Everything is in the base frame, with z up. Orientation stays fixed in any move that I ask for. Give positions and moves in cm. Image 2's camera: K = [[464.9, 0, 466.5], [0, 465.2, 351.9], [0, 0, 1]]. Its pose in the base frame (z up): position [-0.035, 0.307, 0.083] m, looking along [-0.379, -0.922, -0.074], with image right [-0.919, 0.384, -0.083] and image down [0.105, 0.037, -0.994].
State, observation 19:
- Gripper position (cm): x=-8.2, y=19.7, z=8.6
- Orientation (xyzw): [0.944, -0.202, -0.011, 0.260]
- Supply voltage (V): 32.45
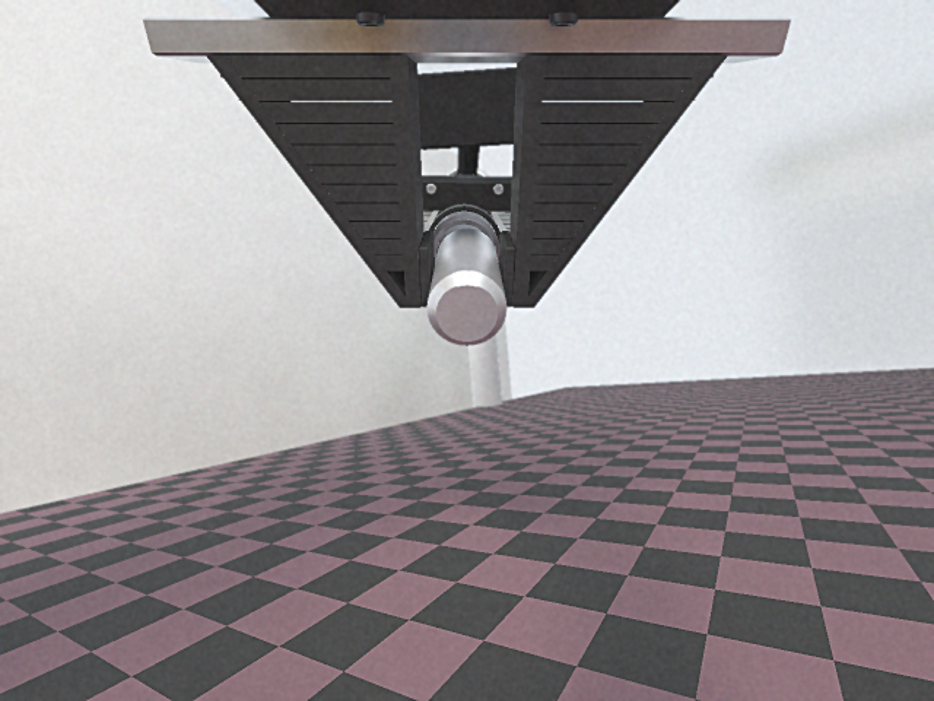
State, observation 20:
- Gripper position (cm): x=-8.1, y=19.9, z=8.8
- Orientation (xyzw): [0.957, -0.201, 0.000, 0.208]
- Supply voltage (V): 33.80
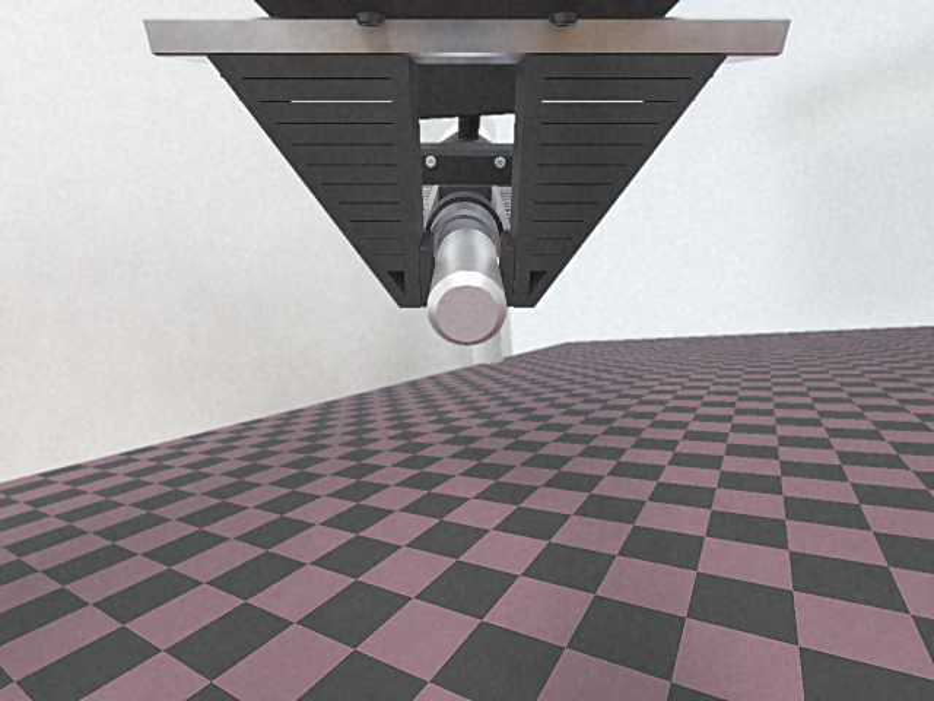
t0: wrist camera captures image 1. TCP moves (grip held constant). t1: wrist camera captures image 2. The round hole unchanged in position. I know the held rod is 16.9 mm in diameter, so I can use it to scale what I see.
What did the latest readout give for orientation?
[0.957, -0.201, 0.000, 0.208]

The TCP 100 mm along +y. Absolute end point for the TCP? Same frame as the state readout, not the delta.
x=-8.1, y=29.9, z=8.8

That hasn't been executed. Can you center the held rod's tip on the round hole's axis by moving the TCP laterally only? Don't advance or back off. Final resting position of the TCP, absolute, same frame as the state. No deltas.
x=-8.0, y=19.8, z=8.7
